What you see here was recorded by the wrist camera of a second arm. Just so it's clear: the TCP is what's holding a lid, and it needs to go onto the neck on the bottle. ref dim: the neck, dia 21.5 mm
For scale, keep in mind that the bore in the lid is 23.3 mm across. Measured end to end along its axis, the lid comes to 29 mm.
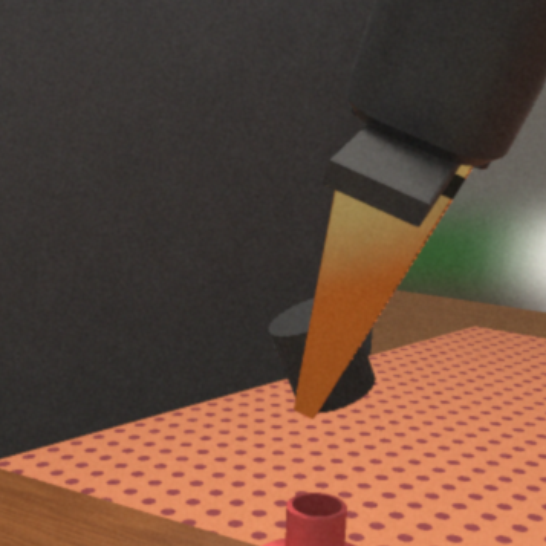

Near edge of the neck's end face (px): [315, 518]
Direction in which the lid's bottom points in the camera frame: [0.37, 0.80, 0.46]
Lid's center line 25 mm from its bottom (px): [312, 325]
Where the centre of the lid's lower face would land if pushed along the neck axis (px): [330, 500]

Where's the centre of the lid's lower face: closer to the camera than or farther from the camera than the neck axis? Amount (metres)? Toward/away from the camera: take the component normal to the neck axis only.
Farther, 0.0039 m

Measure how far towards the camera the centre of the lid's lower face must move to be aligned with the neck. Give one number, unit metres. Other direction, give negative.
0.0039
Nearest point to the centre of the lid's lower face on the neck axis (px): [322, 393]
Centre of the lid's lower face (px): [336, 390]

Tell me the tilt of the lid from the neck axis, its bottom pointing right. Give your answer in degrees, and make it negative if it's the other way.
21

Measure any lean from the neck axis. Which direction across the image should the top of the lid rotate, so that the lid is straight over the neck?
Right
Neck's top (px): [316, 504]
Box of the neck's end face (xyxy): [288, 492, 346, 518]
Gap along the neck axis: 0.0413 m
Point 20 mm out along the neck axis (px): [319, 452]

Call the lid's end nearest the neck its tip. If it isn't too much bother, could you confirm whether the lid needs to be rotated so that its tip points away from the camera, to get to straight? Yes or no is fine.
No

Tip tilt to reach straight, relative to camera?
11° toward the camera.
